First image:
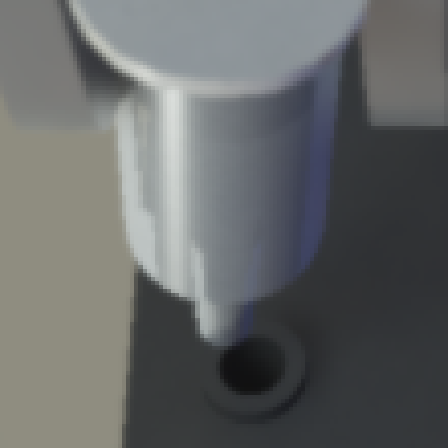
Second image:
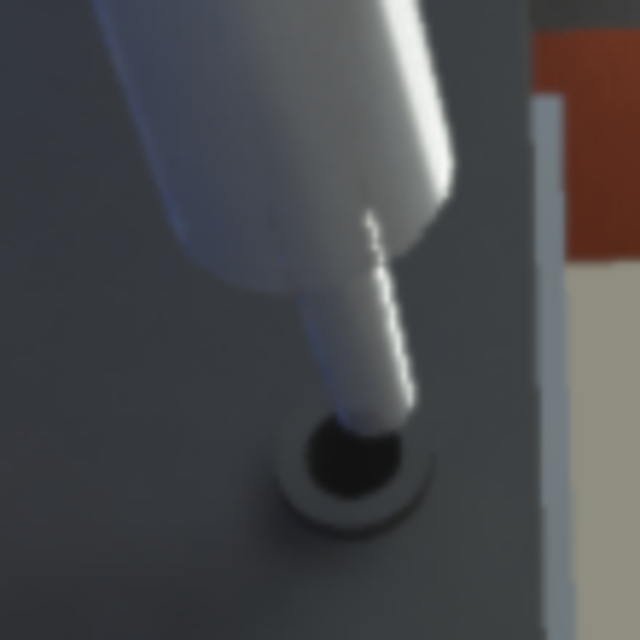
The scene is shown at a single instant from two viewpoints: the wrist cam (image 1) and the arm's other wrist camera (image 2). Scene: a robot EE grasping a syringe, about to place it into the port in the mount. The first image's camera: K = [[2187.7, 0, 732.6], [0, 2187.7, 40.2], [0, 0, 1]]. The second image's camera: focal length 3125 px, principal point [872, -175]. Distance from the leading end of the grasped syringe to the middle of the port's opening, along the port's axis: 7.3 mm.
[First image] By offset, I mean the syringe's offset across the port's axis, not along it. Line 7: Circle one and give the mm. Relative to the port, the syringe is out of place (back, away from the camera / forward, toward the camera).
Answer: Back, away from the camera, 0.7 mm

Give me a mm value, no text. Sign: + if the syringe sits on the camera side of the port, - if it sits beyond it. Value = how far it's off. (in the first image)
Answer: -0.7
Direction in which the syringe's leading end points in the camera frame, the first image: [-0.20, 0.48, 0.86]
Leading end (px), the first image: [225, 322]
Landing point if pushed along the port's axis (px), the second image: [380, 458]
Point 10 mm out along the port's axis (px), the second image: [344, 378]

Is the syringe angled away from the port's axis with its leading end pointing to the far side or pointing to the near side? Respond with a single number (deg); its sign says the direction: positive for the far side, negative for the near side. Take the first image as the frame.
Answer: 7.4
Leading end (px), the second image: [374, 403]

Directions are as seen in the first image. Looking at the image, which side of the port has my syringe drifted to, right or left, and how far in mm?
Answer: Left, 1.5 mm

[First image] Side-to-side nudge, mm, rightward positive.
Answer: 1.5 mm
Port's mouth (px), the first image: [252, 365]

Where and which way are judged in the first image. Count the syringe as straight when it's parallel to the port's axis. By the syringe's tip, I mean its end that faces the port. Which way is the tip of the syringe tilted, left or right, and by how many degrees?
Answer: Left, 4.6 degrees
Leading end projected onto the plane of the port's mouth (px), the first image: [234, 362]
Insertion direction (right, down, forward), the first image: [-0.09, 0.57, 0.82]
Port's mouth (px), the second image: [353, 453]
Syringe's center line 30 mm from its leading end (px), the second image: [282, 86]

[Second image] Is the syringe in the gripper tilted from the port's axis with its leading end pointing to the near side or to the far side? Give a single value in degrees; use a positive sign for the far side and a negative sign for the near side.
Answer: -6.8

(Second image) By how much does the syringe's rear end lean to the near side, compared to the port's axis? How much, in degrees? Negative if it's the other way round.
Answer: -6.8
